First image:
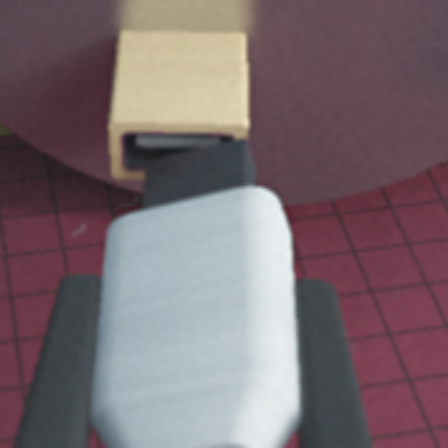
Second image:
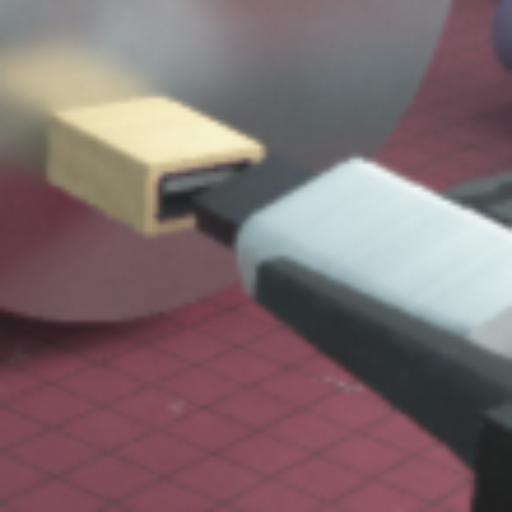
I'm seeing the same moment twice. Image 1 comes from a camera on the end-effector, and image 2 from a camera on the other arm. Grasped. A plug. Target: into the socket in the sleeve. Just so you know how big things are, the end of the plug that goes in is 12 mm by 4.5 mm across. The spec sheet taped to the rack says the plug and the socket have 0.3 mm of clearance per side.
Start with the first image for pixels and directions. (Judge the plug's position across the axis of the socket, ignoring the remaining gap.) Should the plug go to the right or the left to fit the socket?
It should go to the left.

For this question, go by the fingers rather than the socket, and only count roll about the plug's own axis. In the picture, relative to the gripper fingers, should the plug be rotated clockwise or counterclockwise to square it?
It should be rotated clockwise.

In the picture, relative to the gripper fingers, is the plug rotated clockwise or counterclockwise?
It's rotated counterclockwise.

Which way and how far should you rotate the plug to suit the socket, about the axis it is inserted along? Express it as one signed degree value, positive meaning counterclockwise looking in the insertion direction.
-18.5°

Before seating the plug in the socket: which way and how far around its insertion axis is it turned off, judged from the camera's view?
counterclockwise 18.5°
